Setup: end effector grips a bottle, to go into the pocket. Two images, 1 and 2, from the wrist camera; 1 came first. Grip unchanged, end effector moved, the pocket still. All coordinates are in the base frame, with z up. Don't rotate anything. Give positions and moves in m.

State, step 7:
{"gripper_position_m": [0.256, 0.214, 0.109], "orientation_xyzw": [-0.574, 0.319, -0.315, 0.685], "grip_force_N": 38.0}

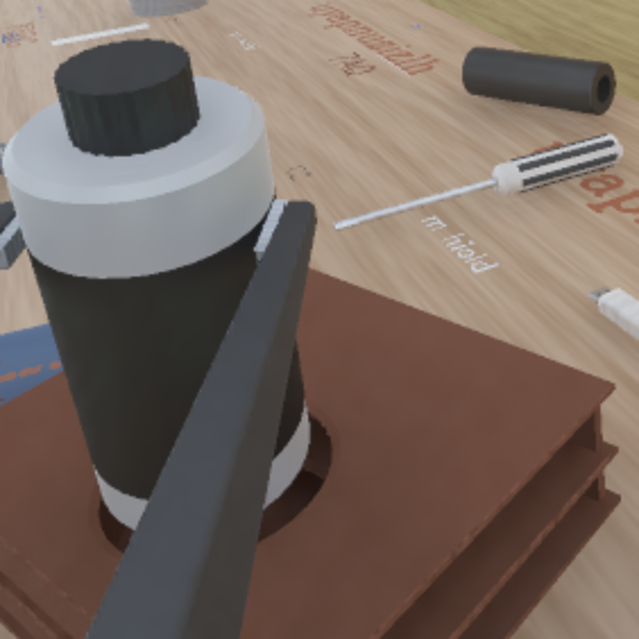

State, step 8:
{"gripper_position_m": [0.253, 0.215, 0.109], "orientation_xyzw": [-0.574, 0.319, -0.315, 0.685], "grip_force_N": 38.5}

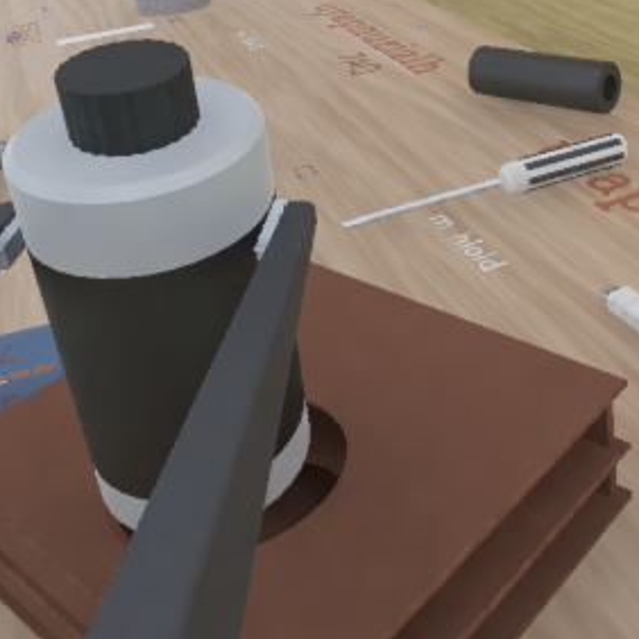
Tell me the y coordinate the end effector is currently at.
0.215 m

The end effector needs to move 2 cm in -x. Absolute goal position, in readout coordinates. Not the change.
[0.233, 0.215, 0.109]

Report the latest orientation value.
[-0.574, 0.319, -0.315, 0.685]
